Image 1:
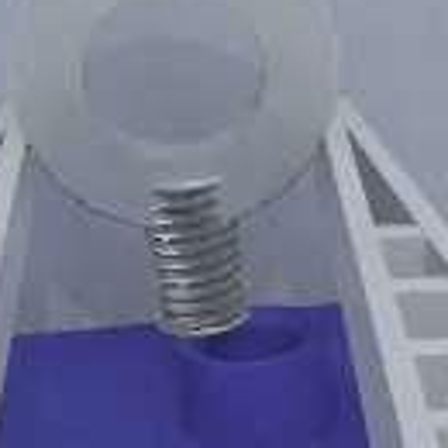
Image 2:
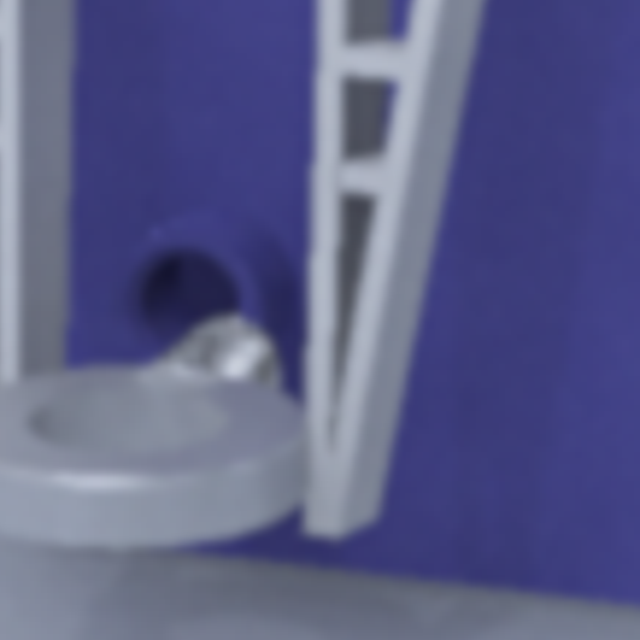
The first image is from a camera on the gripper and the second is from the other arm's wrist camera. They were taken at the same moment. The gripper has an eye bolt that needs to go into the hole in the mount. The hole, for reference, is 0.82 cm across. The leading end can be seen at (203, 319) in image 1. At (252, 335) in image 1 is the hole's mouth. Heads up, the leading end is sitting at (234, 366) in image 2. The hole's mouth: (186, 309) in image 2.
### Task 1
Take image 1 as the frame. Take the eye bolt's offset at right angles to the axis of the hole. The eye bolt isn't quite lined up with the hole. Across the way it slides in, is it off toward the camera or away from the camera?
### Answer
away

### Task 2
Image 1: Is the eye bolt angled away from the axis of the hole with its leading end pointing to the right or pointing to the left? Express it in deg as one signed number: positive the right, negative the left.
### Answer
0
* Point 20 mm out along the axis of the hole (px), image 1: (227, 96)
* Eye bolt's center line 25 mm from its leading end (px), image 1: (169, 26)
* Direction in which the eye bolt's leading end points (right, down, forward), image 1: [0.11, 0.98, 0.17]
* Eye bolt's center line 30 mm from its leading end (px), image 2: (83, 489)
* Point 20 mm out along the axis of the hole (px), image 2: (85, 385)
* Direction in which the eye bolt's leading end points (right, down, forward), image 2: [0.28, -0.40, 0.87]
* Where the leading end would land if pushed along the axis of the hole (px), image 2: (235, 365)
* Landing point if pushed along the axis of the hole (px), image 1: (203, 321)
